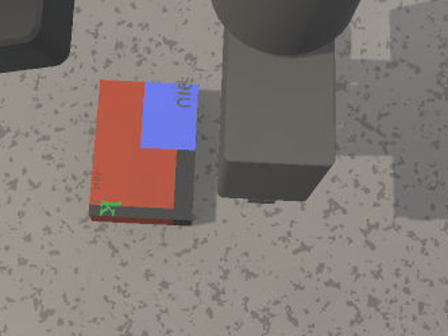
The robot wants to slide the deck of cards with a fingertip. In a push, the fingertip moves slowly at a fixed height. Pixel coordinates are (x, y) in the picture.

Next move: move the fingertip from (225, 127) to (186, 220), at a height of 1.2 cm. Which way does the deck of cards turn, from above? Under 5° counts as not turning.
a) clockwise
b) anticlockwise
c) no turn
a
